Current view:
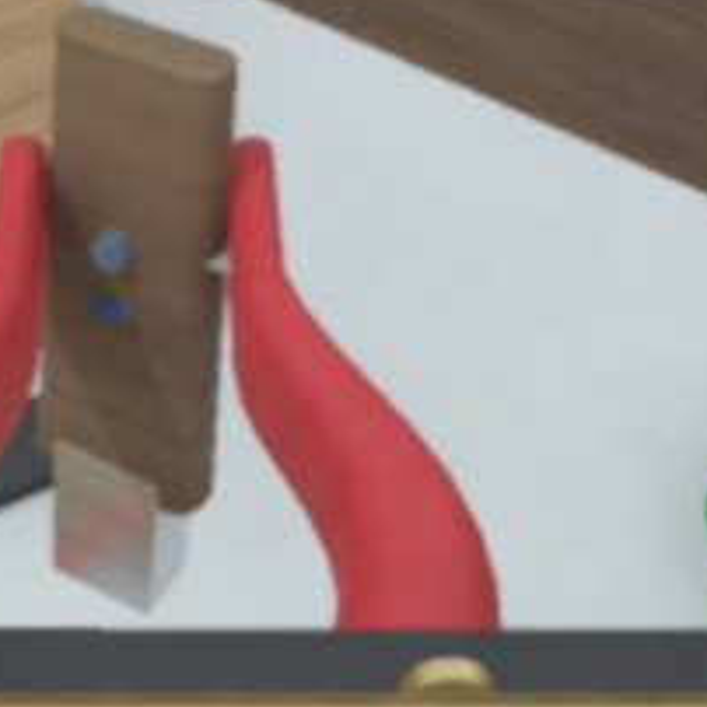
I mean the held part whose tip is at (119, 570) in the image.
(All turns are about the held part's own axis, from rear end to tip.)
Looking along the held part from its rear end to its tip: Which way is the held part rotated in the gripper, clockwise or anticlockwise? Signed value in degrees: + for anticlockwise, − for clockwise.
-30
